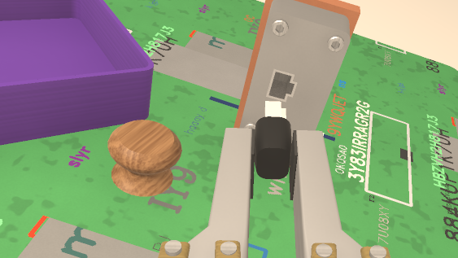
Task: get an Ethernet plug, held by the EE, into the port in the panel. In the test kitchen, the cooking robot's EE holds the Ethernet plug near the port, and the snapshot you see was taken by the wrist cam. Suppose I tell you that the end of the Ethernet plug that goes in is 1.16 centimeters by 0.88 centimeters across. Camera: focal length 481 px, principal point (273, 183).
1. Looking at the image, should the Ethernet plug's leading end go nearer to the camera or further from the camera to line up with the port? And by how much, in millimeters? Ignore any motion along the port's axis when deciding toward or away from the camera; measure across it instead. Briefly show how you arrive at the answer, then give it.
Tip at (272, 112), port at (280, 85)
Gap along the axis ≈ 13.3 mm
Pushed straight in, it lands at (275, 96)
Its miss has a component of 11.0 px further from the camera
Scale that way ≈ 1.99 px/mm
Offset = 11.0 / 1.99 = 5.5 mm
So: nearer, 5.5 mm
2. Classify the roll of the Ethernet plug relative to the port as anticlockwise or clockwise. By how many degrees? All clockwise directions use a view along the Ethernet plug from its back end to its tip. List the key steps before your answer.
Across its tip, its midline runs from (262, 112) to (282, 112)
Matched to the port, that would run from (262, 110) to (282, 114)
So it's rolled about 12° anticlockwise
So: anticlockwise, 12 degrees
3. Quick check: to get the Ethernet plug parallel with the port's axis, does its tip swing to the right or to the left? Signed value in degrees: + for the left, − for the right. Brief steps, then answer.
Tip at (272, 112)
30 mm back along its center line: (272, 158)
If it were straight, that would be at (265, 156)
The difference has a component of 7.8 px to the right
At about 2.65 px/mm, that's 7.8 / 2.65 = 2.9 mm
Its back end leans asin(2.9 / 30) = 6° that way, so its tip points to the left
So: -6
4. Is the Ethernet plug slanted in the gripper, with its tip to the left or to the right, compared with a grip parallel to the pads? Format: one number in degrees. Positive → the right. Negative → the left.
0
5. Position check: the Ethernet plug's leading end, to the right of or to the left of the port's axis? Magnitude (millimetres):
left, 1.4 mm
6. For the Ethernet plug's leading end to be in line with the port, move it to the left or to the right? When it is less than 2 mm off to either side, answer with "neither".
neither
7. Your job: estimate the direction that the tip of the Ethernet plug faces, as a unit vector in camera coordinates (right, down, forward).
[-0.01, -0.68, 0.73]
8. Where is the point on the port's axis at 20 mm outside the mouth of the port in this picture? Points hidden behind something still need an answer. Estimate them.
(276, 110)
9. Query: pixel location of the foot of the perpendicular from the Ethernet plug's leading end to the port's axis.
(277, 102)
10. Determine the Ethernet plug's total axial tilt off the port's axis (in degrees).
6 degrees
